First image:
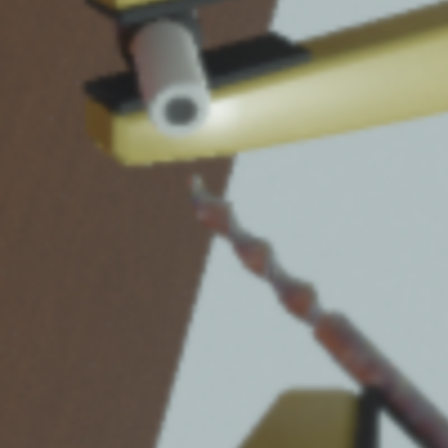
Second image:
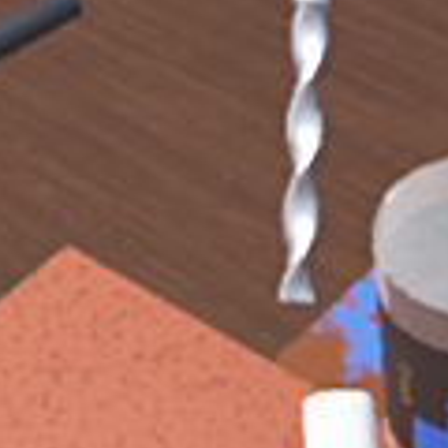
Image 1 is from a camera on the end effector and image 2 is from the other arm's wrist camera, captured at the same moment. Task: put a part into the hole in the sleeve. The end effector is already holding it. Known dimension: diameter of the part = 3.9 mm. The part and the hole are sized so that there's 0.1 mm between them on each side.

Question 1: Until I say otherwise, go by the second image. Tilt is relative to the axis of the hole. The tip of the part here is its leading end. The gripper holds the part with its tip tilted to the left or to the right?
The tip is tilted to the left.

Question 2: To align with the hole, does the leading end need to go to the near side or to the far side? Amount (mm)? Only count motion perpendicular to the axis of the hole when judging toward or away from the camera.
far side, 0.2 mm

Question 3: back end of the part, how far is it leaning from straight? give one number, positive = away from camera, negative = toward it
-15°

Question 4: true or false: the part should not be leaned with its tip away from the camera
true
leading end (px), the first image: (195, 190)
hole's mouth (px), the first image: (180, 111)
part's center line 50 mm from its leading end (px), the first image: (424, 424)
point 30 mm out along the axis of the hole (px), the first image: (222, 262)
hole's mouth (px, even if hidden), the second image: (337, 399)
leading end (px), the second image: (296, 301)
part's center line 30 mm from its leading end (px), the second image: (309, 23)
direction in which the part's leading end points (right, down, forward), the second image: [-0.05, 1.00, -0.01]
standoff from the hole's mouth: 11.0 mm
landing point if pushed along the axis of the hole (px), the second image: (302, 401)
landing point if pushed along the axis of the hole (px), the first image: (181, 138)
